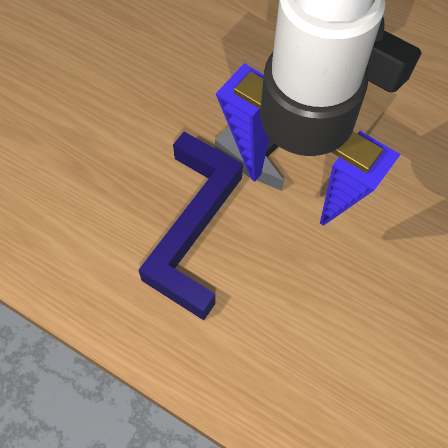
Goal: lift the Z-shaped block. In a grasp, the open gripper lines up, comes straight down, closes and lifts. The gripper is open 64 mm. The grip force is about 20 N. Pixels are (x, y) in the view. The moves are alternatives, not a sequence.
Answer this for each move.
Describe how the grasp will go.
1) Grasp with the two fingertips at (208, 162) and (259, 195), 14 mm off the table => A finger hits the Z-shaped block on the way in.
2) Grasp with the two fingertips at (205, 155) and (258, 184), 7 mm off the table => A finger hits the Z-shaped block on the way in.
